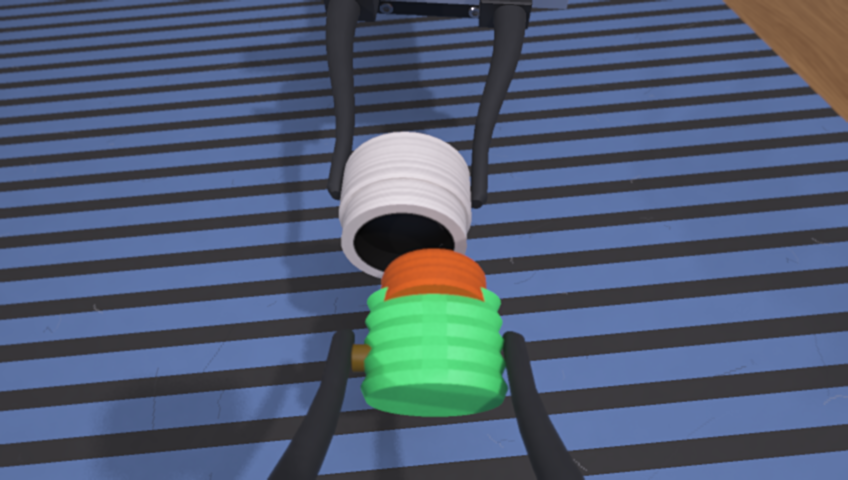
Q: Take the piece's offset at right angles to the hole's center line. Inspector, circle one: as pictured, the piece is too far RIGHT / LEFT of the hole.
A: Right
